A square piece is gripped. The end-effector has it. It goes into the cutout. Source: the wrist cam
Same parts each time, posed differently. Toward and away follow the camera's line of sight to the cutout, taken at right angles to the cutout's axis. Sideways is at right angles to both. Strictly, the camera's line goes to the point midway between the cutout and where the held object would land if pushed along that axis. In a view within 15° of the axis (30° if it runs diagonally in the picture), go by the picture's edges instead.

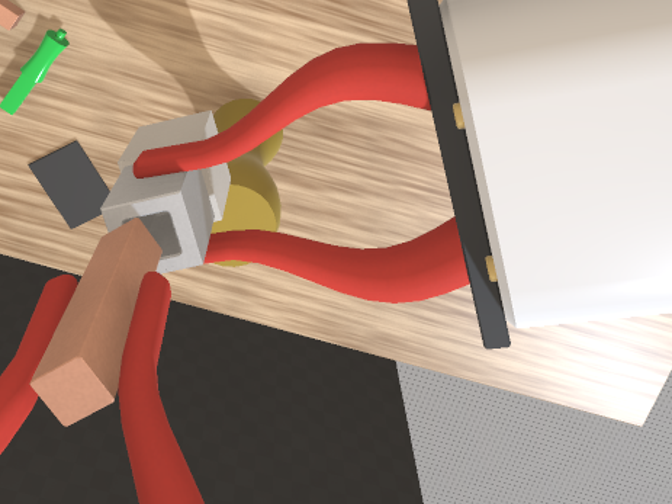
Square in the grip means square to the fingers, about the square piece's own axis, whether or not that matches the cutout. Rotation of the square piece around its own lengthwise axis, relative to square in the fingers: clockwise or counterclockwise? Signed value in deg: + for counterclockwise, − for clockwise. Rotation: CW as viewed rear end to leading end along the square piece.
28
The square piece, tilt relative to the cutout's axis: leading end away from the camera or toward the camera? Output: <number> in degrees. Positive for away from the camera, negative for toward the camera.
-1
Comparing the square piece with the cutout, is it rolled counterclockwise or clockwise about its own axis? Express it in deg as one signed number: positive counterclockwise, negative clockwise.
17
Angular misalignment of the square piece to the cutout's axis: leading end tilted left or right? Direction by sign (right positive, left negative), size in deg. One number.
-1
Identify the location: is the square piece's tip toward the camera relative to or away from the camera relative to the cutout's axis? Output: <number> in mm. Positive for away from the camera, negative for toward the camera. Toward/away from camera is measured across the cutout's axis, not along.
2.8
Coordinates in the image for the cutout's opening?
(151, 237)
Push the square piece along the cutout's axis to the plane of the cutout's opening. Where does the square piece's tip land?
(132, 242)
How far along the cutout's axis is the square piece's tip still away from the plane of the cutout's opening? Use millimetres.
0.7 mm

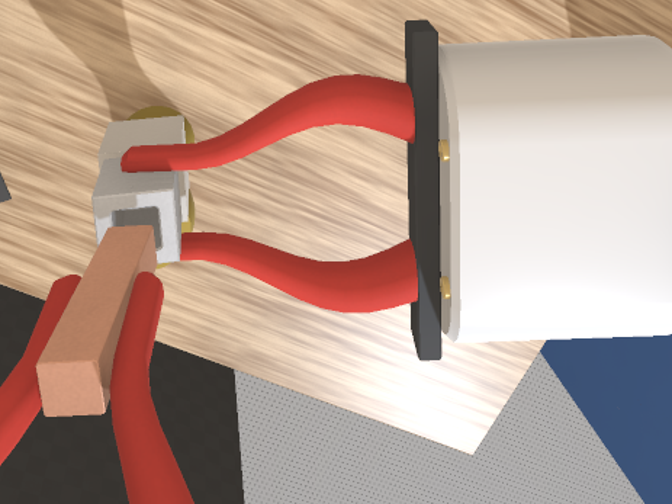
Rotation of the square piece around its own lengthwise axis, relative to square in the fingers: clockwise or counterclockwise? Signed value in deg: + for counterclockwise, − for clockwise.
1
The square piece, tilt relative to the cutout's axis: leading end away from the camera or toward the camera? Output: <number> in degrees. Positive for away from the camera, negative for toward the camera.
-3
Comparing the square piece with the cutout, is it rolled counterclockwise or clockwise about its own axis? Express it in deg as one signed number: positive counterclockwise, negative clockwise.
1
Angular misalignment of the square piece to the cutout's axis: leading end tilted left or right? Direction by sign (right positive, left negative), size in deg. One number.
8
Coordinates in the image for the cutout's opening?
(136, 230)
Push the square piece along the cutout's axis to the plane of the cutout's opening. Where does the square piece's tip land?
(135, 230)
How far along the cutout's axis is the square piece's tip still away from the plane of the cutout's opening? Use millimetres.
6.9 mm

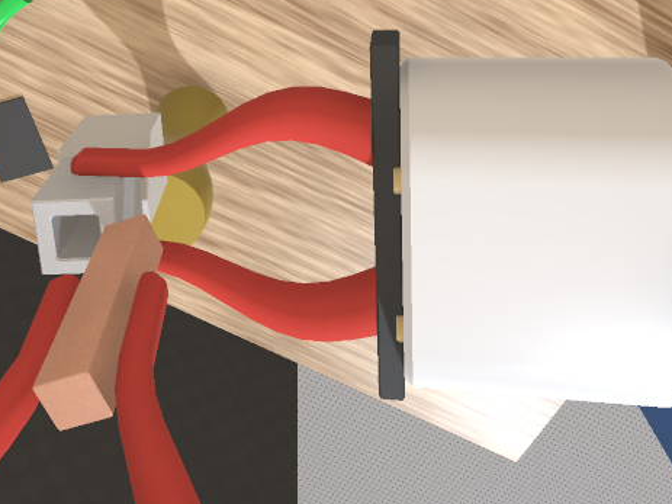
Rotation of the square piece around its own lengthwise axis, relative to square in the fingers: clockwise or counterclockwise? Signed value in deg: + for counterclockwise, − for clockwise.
18
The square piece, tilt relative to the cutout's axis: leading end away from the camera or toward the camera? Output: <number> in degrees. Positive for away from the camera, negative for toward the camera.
-5
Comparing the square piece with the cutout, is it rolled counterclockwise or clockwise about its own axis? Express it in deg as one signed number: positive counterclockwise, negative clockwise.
18
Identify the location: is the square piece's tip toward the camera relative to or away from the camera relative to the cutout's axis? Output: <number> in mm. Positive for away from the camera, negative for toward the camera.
-6.3
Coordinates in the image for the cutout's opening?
(76, 237)
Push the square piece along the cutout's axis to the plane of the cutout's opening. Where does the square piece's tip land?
(134, 236)
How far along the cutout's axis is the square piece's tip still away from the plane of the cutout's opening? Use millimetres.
0.7 mm

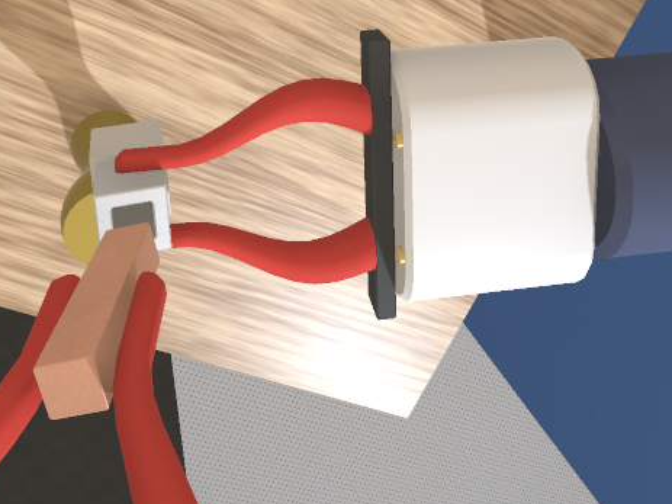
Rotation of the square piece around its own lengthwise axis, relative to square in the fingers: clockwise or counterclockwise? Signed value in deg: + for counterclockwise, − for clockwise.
10
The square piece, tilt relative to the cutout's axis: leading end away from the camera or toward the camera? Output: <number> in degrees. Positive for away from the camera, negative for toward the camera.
0
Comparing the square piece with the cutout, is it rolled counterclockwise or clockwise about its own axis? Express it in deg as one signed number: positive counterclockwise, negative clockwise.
10
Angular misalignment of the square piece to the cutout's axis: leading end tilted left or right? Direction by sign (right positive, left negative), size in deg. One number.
16
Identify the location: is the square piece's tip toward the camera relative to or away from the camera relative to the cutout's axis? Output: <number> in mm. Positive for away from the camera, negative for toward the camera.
-9.1
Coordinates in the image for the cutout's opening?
(133, 223)
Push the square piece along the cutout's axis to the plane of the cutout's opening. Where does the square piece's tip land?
(129, 192)
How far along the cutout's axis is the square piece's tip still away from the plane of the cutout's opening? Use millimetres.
26.9 mm

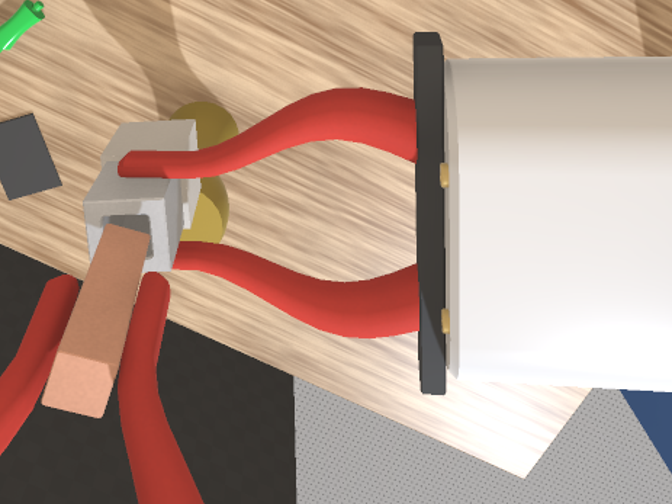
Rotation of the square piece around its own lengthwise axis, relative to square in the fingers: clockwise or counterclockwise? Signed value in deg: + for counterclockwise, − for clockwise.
-22
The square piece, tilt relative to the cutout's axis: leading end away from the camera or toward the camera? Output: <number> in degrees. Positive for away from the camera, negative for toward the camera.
3
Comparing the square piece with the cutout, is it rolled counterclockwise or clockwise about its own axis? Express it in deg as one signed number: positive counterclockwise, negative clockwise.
-22
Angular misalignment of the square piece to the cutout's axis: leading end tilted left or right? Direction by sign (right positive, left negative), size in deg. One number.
-3
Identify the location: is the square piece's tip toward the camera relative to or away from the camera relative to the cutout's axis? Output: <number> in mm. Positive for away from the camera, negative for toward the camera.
0.1
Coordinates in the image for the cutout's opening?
(126, 237)
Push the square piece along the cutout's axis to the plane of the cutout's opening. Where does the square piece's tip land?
(126, 238)
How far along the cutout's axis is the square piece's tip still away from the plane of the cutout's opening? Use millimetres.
4.4 mm

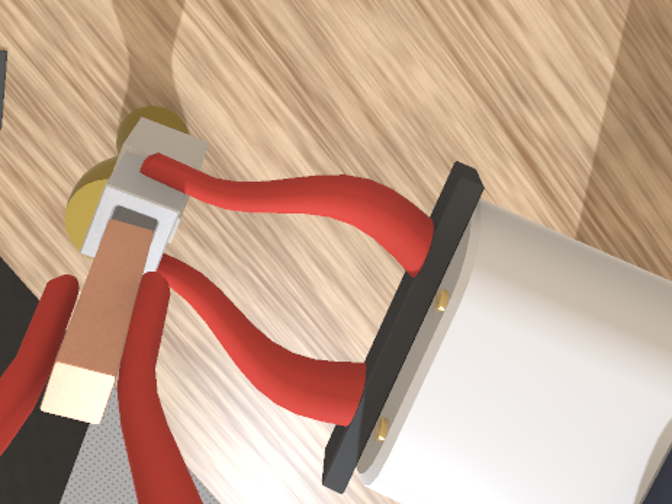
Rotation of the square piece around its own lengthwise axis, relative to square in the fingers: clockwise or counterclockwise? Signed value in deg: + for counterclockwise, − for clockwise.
-23
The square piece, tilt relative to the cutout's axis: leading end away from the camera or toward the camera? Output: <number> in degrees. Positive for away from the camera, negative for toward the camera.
-4
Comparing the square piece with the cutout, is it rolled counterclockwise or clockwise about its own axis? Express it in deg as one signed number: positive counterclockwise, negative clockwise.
3
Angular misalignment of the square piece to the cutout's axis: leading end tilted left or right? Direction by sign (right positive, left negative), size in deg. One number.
-4
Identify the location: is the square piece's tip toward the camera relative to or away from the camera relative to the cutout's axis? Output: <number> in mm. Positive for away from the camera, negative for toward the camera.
-2.3
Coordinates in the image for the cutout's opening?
(129, 232)
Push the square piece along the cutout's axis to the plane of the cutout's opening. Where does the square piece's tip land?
(134, 225)
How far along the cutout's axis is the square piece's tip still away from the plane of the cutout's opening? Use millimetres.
9.0 mm

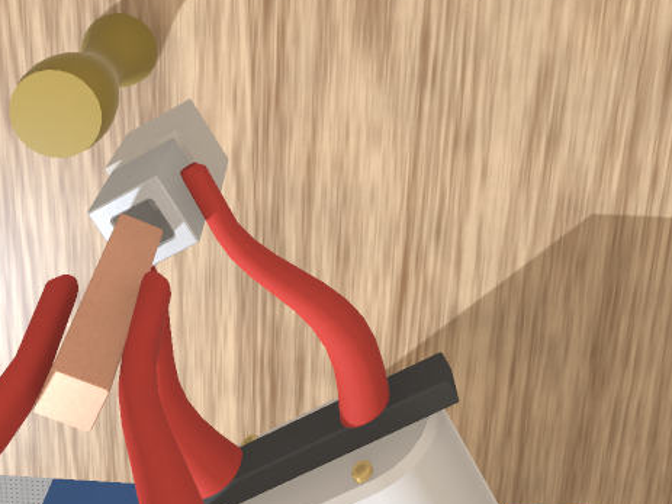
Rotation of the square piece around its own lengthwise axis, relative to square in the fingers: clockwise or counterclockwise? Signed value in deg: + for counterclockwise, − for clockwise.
-28
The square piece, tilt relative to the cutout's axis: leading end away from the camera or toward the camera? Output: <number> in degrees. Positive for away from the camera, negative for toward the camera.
-6
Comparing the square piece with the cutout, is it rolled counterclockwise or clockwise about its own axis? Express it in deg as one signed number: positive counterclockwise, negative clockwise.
36
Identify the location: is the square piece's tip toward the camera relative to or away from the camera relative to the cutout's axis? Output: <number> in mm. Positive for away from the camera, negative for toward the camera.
1.3
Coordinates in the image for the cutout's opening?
(143, 228)
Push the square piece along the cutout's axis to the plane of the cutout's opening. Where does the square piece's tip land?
(137, 231)
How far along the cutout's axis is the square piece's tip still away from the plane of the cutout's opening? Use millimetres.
3.0 mm

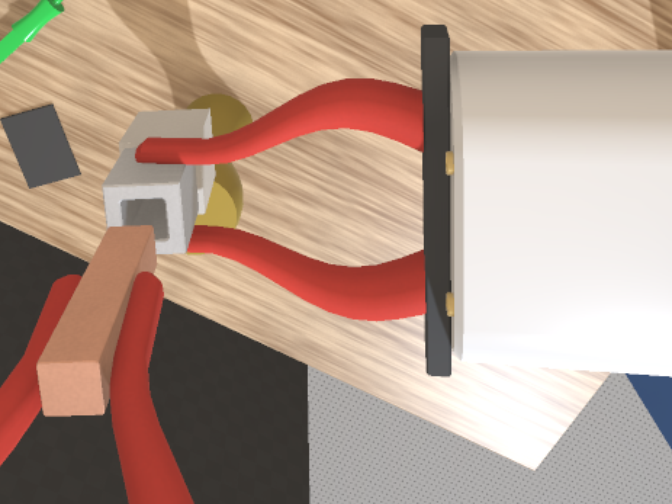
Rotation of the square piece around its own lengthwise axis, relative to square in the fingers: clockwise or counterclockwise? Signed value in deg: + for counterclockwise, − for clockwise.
0
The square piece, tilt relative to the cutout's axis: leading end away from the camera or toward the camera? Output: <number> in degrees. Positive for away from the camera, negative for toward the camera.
0
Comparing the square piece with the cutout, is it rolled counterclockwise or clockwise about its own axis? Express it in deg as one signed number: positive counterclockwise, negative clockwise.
0
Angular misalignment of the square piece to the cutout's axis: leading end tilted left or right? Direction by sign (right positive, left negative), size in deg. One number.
0
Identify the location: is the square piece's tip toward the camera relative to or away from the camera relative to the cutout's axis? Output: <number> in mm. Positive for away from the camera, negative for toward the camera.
0.0
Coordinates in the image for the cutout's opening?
(144, 220)
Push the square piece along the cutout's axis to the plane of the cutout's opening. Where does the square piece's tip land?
(144, 220)
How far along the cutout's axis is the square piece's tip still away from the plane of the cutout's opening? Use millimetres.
11.2 mm
